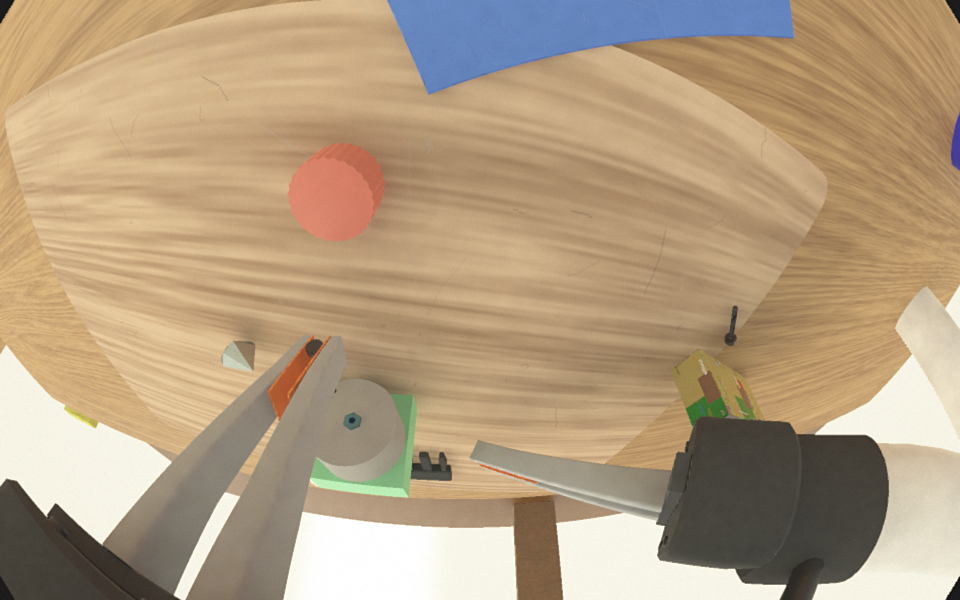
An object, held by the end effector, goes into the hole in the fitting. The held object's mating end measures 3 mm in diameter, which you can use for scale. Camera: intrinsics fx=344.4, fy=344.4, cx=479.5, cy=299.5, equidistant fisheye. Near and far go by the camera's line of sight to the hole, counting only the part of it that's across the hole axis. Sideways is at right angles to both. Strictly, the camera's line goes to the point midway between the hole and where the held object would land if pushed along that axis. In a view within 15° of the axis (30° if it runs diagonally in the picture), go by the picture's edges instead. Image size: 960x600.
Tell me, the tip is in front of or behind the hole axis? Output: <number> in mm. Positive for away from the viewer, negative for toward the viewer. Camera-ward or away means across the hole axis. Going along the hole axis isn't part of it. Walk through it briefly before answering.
Tip at [333, 391], hole at [351, 420]
Gap along the axis ≈ 18.6 mm
Pushed straight in, it lands at [346, 412]
Its miss has a component of 9.4 px away from the viewer
Scale that way ≈ 1.79 px/mm
Offset = 9.4 / 1.79 = 5.3 mm
=> 5.3
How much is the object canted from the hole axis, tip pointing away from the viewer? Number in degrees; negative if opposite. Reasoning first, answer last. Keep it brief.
If it were straight, the object would be seen about 39° from end-on
It's seen about 41° from end-on
Its rear end leans 41 - 39 = 2° away from the viewer, so its tip points toward the viewer
=> -2
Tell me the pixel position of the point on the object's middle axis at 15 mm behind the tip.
[323, 368]
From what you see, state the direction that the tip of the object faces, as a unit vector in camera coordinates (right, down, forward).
[-0.03, 0.79, 0.62]
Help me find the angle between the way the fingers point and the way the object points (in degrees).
75
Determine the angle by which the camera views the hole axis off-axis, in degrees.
34
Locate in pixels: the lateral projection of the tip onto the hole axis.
[339, 399]
